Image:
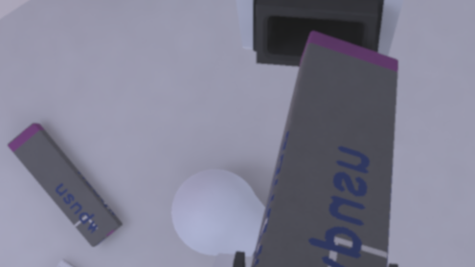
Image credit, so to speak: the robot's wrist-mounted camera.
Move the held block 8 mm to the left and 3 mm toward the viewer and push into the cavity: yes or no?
No. Swing the held block's back end 3° to the right, pivoting on its tip. Roll it 14° anticlockwise, as seen from its back end. Then make that move, and slide it straight in.

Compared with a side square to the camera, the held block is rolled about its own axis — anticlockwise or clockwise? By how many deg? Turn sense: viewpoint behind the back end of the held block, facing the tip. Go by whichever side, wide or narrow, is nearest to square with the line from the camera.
12° clockwise
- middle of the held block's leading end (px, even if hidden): (349, 59)
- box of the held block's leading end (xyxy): [304, 32, 395, 85]
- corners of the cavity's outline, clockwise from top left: (266, 16), (365, 24), (361, 63), (266, 55)
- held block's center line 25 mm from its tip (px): (340, 122)
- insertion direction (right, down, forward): [0.06, -0.68, 0.73]
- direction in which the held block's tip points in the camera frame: [0.12, -0.68, 0.72]
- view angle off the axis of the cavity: 30°
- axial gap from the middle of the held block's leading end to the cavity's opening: 3 mm
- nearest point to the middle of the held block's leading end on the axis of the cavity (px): (314, 46)
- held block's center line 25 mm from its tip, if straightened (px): (346, 122)
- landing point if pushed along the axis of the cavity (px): (349, 52)
